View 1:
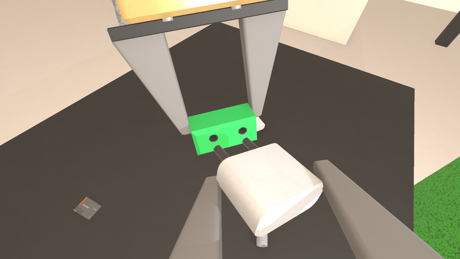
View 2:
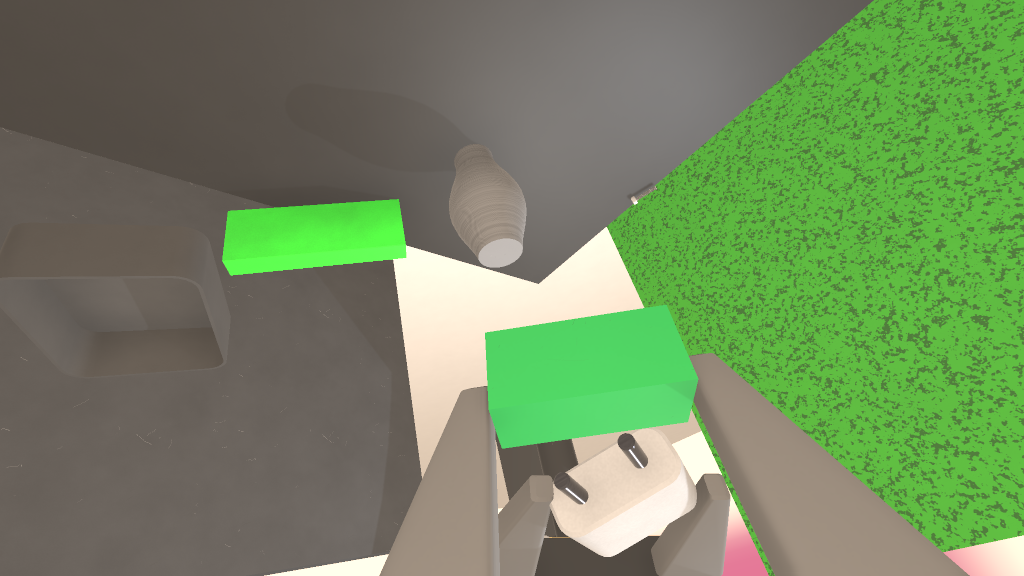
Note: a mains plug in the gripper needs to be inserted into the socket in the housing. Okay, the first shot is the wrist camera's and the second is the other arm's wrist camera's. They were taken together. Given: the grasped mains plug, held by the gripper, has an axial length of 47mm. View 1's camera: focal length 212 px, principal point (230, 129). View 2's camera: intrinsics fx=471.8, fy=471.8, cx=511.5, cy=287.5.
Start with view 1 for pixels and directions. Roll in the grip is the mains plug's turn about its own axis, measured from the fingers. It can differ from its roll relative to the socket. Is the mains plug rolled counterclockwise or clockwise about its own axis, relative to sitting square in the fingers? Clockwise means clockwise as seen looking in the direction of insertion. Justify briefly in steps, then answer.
Across its tip, its midline runs from (213, 148) to (247, 139)
Square in the fingers, that would run from (213, 154) to (248, 133)
So it's rolled about 20° clockwise
=> Clockwise
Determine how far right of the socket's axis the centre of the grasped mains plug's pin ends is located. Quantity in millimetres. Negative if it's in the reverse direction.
-0.3
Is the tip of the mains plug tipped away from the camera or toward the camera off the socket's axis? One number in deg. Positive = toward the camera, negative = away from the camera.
7
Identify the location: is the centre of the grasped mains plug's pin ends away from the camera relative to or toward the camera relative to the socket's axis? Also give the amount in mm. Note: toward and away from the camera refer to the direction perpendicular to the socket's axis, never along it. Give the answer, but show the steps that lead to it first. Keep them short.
View 1: tip at (231, 143), socket at (228, 134)
View 2: tip at (593, 460), socket at (592, 409)
Let g be the gap along the axis, d the offset away from view 1's camera, and s the offset to the right in view 1
s ≈ -0.3 mm
In view 1 it looks 5.4 mm out along the axis: 0.64 g + 0.76 d = 5.4
In view 2 it looks 12.4 mm out along the axis: 0.5 g - 0.86 d + 0.02 s = 12.4
Solving: g = 15.1 mm, d = -5.6 mm
=> Toward, 5.6 mm
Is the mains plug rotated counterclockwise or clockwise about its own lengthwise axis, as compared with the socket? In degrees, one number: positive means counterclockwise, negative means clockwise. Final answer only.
-16
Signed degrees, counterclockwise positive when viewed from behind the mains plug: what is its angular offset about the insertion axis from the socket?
-16
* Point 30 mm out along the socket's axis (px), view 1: (242, 169)
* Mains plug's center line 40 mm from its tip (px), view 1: (281, 196)
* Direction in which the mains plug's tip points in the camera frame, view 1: [-0.54, -0.53, 0.66]
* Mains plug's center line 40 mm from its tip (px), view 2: (632, 501)
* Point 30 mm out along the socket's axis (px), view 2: (595, 465)
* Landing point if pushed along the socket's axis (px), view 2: (591, 431)
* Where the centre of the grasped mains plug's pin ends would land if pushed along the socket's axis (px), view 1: (225, 128)
